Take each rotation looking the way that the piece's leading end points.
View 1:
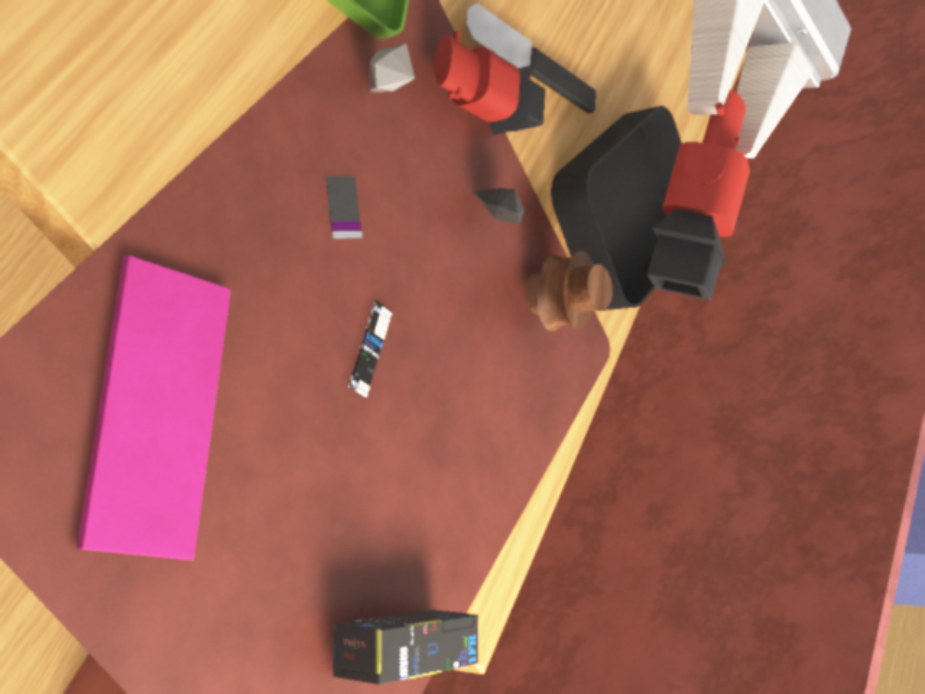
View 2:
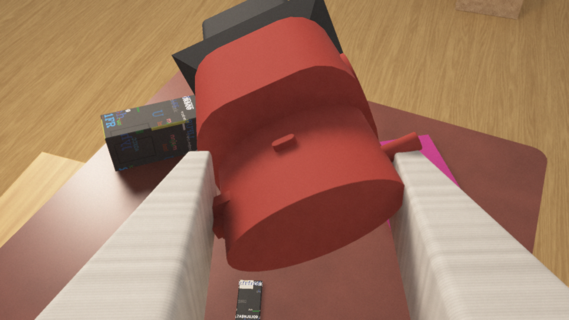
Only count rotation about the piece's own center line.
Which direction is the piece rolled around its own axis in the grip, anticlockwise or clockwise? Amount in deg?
anticlockwise, 21°
